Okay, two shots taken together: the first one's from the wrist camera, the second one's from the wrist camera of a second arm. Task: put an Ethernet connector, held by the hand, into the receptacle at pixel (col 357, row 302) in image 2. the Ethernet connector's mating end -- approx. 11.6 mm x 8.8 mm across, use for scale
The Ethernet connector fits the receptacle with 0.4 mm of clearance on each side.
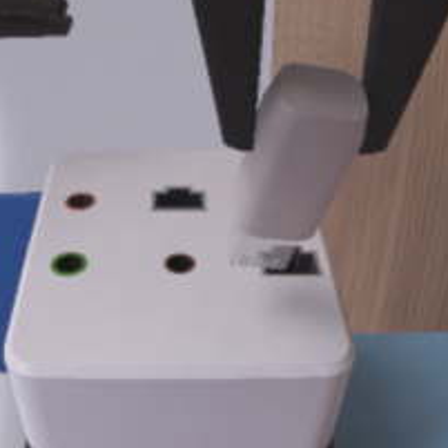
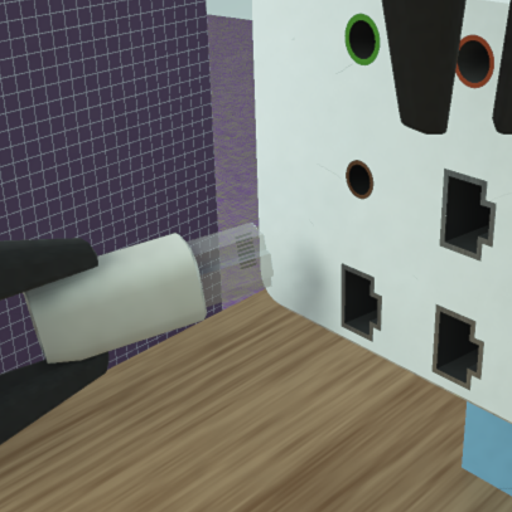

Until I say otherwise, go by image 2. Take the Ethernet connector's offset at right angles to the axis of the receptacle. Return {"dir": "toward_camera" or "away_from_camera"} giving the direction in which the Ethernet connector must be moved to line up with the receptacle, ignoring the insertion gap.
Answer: {"dir": "toward_camera"}
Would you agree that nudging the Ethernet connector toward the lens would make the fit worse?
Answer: No
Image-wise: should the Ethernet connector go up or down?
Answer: Down
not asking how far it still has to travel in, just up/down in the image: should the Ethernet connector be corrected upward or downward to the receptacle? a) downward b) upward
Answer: a
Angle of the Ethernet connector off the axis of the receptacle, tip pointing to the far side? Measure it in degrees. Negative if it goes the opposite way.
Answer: -18
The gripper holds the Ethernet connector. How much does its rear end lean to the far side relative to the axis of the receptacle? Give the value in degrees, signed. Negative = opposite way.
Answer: 18
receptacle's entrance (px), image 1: x=290, y=263
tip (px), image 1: x=256, y=254
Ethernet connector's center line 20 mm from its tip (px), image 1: x=280, y=194
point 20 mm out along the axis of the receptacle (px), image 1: x=300, y=193
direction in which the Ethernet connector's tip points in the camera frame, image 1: [-0.13, 0.51, 0.85]
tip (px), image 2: x=262, y=253
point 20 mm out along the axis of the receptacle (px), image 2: x=281, y=333
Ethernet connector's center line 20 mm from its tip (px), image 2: x=167, y=283
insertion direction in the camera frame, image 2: [0.77, -0.31, 0.56]
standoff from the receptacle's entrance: 13.7 mm
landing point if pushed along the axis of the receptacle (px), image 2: x=314, y=236
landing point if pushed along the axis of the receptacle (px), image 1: x=250, y=302
